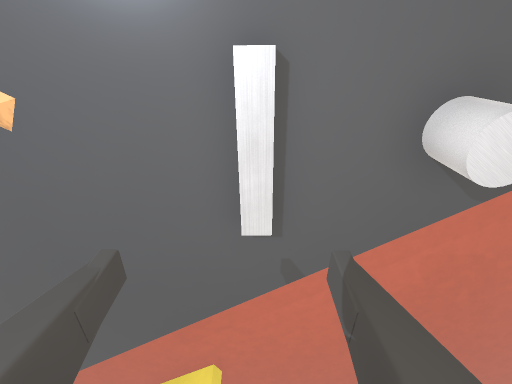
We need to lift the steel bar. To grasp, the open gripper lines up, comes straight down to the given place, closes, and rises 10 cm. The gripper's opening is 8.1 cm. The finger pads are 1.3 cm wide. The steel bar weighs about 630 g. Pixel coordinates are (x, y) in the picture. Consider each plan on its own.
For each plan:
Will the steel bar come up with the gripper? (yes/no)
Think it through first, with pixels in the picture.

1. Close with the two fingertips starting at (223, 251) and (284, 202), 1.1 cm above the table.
Way in: clear.
The fingers overlap it by 0.8 cm from their tips.
They meet a corner or a slope.
That's too steep for friction to hold.
Answer: no

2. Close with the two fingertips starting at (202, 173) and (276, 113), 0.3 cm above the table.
Way in: a finger hits the steel bar at (272, 108).
Answer: no

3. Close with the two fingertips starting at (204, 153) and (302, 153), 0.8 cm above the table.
Way in: clear.
The fingers overlap it by 1.1 cm from their tips.
Width at the pads: 2.7 cm
Once gripped, the pads press on it head-on.
Weight: about 630 g
Center of mass: (255, 152), 0.1 cm horizontally from the middle of where it's gripped
The pads can hold that.
Answer: yes
